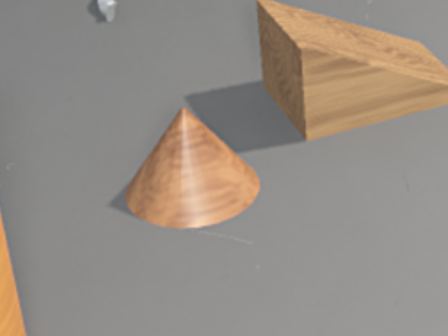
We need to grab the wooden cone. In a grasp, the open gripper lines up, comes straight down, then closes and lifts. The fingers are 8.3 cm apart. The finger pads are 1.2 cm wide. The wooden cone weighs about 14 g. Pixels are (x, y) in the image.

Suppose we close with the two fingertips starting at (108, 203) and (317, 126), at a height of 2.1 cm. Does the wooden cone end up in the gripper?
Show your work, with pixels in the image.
Way in: clear.
Between the pads: nothing. They close 0.5 cm to the side of it.
Answer: No.
